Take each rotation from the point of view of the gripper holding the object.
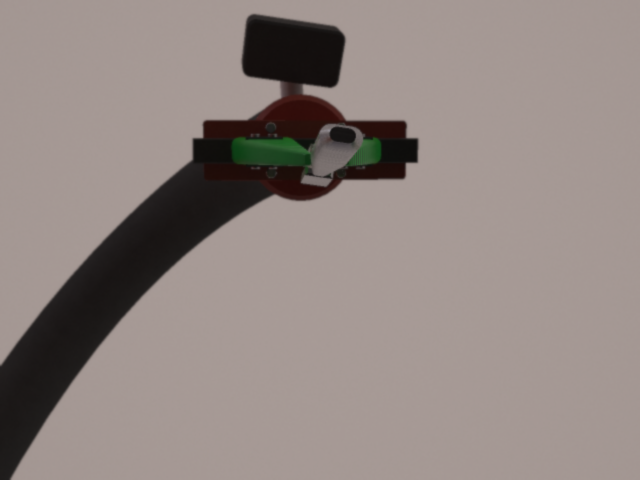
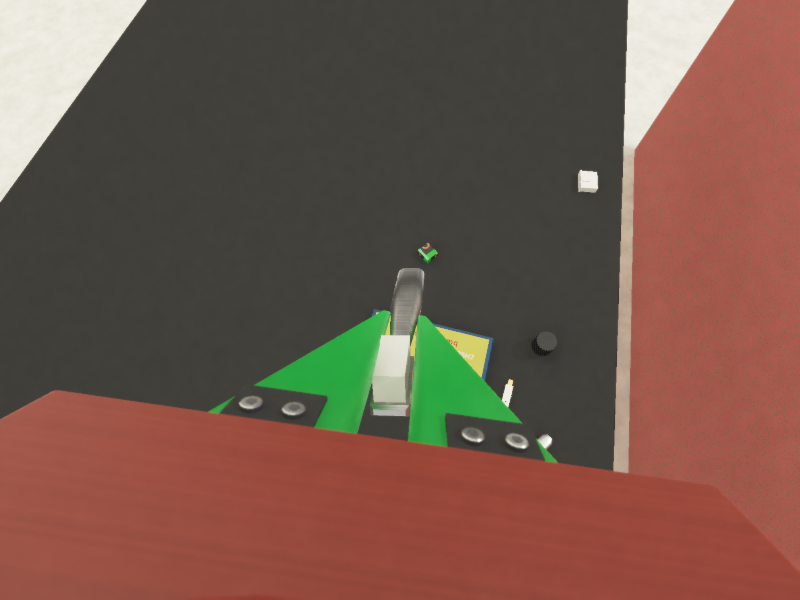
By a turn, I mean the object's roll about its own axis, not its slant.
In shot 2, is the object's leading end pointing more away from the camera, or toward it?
Away
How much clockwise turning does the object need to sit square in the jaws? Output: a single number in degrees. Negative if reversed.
8
